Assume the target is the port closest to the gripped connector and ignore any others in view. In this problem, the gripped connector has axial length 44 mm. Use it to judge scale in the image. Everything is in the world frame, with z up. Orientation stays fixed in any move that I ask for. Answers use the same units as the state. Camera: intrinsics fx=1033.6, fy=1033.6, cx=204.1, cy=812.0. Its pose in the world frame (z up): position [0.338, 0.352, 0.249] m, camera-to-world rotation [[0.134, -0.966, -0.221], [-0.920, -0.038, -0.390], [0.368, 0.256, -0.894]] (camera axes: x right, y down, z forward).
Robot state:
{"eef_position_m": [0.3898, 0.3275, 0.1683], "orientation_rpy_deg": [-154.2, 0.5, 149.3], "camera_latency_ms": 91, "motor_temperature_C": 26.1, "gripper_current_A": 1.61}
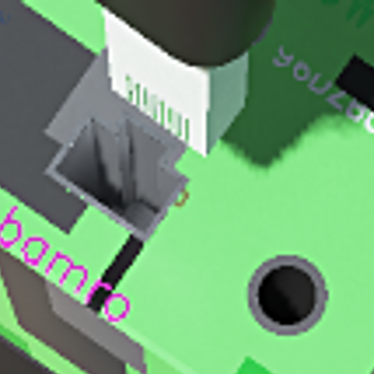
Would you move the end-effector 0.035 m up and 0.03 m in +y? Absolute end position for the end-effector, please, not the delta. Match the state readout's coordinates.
[0.3898, 0.3575, 0.2033]

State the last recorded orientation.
[-154.2, 0.5, 149.3]
